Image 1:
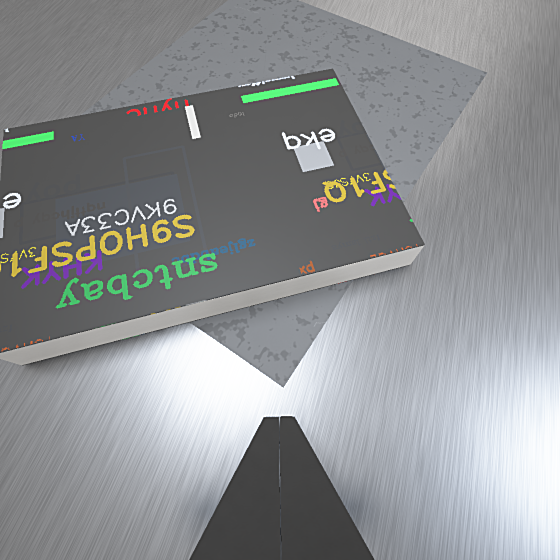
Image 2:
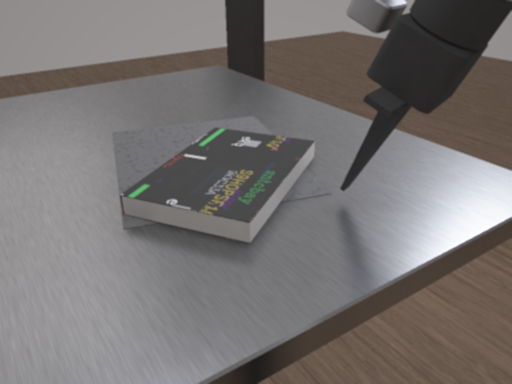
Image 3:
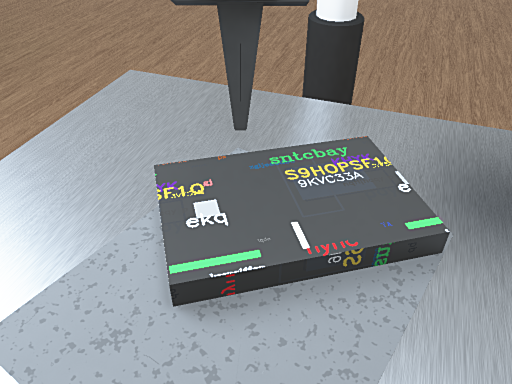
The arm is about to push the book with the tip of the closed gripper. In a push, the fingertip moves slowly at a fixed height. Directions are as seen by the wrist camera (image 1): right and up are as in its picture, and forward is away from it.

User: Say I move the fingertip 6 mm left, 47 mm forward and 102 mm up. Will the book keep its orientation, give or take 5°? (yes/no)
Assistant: no

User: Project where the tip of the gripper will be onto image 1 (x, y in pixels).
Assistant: [267, 200]

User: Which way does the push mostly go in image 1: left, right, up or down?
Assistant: up

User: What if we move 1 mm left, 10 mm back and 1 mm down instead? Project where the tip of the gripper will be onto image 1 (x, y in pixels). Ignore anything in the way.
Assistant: [275, 434]

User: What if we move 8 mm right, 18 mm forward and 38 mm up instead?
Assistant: [296, 323]

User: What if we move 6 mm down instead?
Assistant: [279, 435]

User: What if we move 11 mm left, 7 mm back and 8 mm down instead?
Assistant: [250, 447]

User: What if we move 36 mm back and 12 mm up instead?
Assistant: [278, 428]
